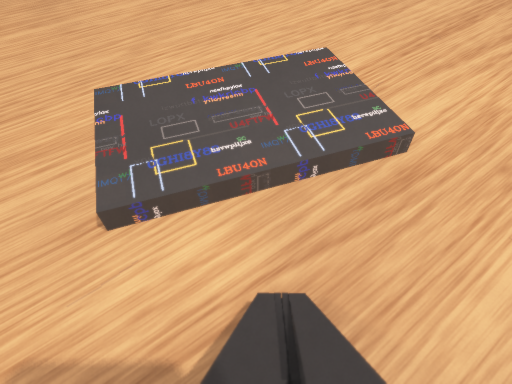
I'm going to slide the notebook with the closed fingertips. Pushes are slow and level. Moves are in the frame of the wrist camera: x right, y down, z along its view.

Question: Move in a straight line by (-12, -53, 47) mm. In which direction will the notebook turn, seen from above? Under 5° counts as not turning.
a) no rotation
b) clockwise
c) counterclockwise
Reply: a

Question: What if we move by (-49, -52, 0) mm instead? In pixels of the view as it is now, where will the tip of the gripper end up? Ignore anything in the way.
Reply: (123, 140)
